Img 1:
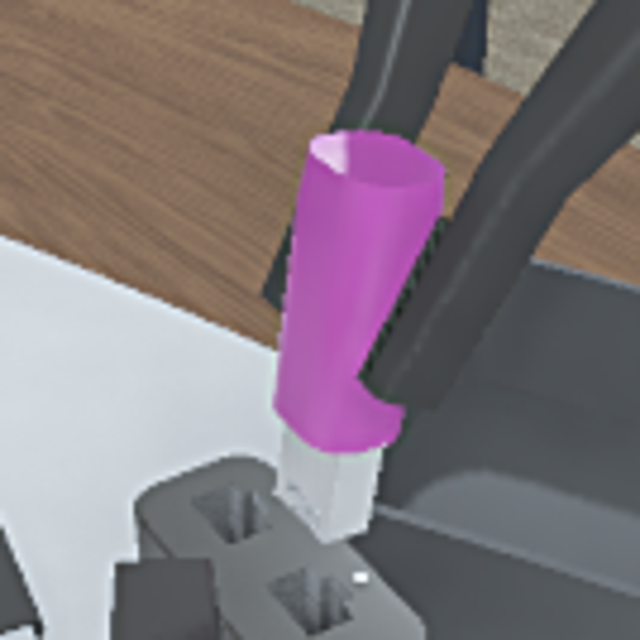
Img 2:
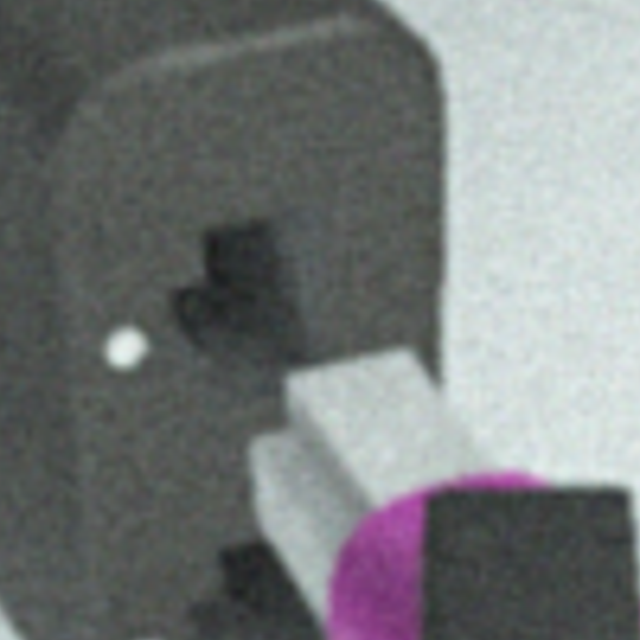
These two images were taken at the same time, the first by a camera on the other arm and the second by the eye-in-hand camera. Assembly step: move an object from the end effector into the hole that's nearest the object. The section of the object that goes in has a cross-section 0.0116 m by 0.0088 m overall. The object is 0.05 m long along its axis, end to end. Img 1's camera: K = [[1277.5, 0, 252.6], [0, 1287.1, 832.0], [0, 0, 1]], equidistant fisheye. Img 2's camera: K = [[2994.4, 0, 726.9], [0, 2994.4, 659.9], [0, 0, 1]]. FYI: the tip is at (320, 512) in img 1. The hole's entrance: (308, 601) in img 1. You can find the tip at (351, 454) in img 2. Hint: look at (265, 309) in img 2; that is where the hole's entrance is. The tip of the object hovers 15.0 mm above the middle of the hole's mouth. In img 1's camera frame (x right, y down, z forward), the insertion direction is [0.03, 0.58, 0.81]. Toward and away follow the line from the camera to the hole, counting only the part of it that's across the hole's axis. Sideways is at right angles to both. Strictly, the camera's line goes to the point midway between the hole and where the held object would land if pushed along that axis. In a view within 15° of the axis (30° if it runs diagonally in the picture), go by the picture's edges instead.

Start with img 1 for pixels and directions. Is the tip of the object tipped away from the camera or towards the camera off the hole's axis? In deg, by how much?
1° towards
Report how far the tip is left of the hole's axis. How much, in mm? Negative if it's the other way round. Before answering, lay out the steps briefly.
Tip at (320, 512), hole at (308, 601)
Gap along the axis ≈ 15.0 mm
Pushed straight in, it lands at (319, 595)
Its miss has a component of 11.2 px right
Scale that way ≈ 7.25 px/mm
Offset = 11.2 / 7.25 = 1.5 mm
Final answer: -1.5
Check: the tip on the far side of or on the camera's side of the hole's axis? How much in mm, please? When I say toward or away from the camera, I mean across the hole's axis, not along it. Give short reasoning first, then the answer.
Img 1: tip at (320, 512), hole at (308, 601)
Img 2: tip at (351, 454), hole at (265, 309)
Let g be the gap along the axis, d the offset away from img 1's camera, and s the offset to the right in img 1
s ≈ 1.5 mm
In img 1 it looks 11.6 mm out along the axis: 0.72 g + 0.69 d = 11.6
In img 2 it looks -1.7 mm across the axis (right is positive): -0.91 d - 0.42 s = -1.7
Solving: g = 15.0 mm, d = 1.2 mm
Final answer: 1.2 mm to the far side
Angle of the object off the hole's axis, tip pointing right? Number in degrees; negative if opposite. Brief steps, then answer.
Tip at (320, 512)
50 mm back along its center line: (377, 159)
If it were straight, that would be at (320, 157)
The difference has a component of 56.9 px right
At about 9.48 px/mm, that's 56.9 / 9.48 = 6.0 mm
Its tail end leans asin(6.0 / 50) = 7° that way, so its tip points left
Final answer: -7
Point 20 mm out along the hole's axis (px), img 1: (308, 487)
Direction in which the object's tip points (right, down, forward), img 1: [-0.09, 0.59, 0.81]
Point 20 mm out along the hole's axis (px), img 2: (425, 491)
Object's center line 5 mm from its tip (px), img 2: (384, 501)
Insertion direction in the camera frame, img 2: [-0.52, -0.56, 0.65]
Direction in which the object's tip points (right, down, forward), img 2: [-0.43, -0.54, 0.72]
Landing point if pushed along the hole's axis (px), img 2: (234, 318)
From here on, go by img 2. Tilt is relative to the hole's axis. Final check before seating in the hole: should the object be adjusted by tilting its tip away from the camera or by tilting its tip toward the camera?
It should be adjusted by tilting its tip 6° toward the camera.
